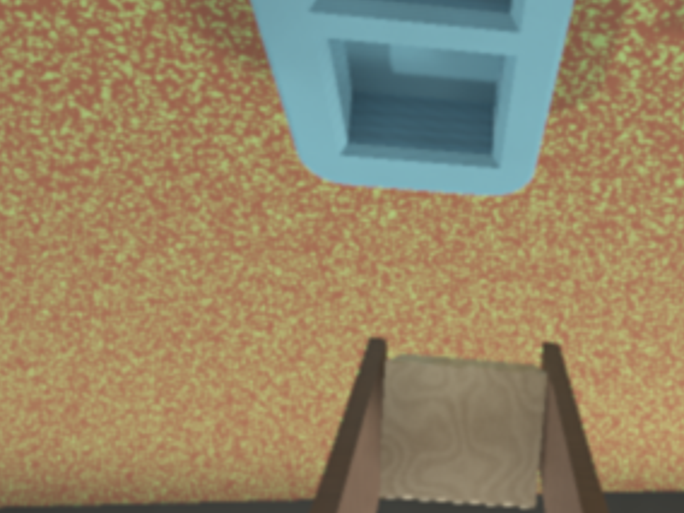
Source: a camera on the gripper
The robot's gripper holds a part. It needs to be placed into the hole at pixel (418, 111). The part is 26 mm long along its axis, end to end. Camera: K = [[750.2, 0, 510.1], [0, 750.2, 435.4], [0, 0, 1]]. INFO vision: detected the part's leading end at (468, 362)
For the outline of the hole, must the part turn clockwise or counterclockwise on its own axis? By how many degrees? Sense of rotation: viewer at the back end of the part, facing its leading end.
clockwise, 2°

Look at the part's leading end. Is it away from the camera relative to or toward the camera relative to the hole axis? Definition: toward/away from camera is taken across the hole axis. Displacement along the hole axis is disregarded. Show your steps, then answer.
Leading end at (468, 362), hole at (418, 111)
Gap along the axis ≈ 48.4 mm
Pushed straight in, it lands at (476, 157)
Its miss has a component of 40.6 px away from the camera
Scale that way ≈ 2.82 px/mm
Offset = 40.6 / 2.82 = 14.4 mm
Final answer: away

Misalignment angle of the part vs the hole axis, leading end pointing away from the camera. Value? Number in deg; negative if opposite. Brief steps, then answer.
If it were straight, the part would be seen about 72° from end-on
It's seen about 93° from end-on
Its back end leans 93 - 72 = 21° away from the camera, so its leading end points toward the camera
Final answer: -21
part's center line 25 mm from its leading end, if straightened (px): (463, 479)
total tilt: 22°
